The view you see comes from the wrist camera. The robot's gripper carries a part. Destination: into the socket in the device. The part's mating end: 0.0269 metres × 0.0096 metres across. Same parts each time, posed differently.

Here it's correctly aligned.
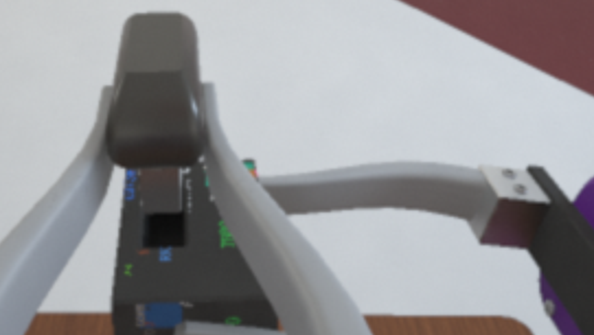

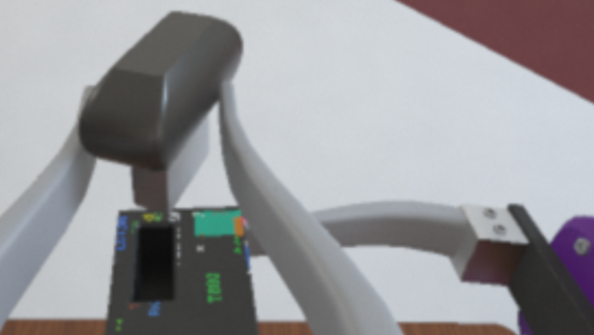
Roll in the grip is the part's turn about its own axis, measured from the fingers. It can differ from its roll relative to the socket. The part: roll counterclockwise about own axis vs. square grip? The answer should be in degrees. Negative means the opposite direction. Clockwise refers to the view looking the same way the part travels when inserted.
-24
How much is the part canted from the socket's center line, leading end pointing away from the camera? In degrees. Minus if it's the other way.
0
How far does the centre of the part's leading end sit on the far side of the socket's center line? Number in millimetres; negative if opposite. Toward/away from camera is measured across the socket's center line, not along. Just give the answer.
0.8
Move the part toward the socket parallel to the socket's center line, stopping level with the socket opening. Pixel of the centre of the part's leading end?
[177, 255]

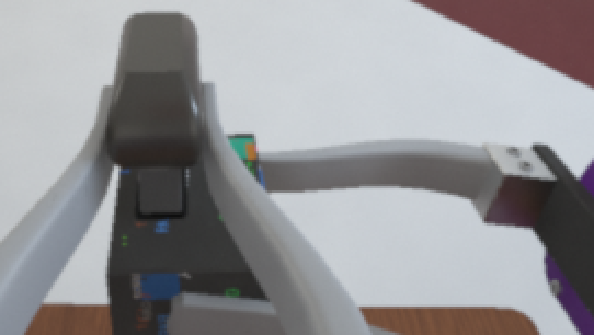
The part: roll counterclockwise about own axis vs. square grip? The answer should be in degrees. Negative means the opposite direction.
0
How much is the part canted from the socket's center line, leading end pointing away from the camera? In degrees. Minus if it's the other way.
0
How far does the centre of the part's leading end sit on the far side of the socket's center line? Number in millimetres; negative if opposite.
0.3
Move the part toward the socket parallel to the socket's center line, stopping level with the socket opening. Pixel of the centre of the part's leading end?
[162, 180]

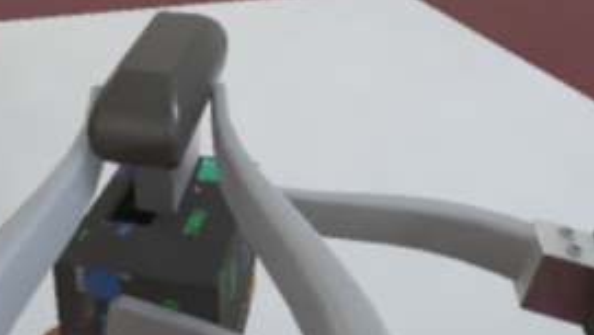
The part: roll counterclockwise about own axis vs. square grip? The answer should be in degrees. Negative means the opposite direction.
-15
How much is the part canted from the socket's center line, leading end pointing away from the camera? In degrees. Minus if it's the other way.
6
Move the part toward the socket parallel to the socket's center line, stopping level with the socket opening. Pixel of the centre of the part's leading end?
[170, 189]

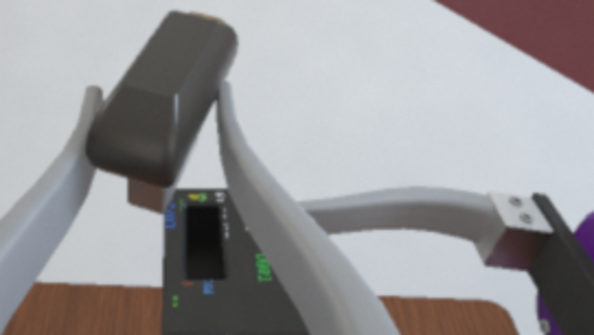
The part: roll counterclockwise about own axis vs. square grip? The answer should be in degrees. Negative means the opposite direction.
-20
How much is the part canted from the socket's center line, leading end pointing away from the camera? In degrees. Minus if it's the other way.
5
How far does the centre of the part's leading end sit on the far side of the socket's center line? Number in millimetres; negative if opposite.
-1.9
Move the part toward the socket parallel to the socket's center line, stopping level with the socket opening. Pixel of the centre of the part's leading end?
[163, 242]

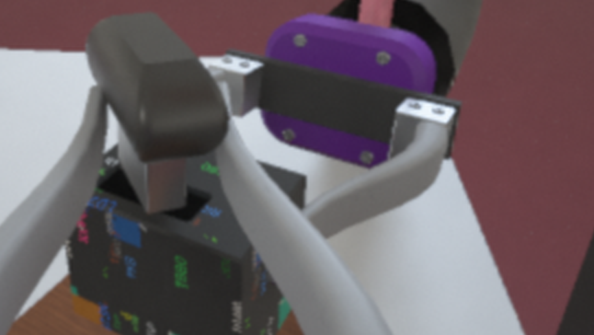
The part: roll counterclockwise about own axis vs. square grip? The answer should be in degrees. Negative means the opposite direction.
19
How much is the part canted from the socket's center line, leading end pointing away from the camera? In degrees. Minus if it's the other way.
-4
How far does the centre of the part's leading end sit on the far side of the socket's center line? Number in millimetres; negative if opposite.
0.2
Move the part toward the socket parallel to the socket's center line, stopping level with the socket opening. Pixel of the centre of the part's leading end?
[150, 190]

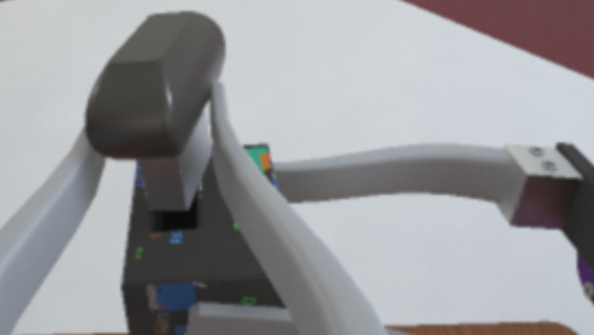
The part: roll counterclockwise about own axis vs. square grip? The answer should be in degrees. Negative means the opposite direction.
-15
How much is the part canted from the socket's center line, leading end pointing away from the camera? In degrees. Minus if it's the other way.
-3
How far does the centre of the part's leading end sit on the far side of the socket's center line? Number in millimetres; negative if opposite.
-0.2
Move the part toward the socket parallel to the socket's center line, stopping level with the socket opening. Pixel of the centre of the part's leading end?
[184, 192]

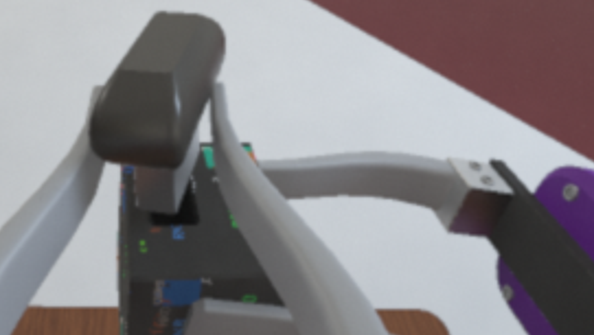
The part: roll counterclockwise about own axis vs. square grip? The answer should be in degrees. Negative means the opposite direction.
-14
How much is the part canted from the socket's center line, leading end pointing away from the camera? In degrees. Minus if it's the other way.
0
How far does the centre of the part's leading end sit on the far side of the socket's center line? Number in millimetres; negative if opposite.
-0.2
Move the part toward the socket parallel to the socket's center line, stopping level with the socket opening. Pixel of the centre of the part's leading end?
[169, 187]
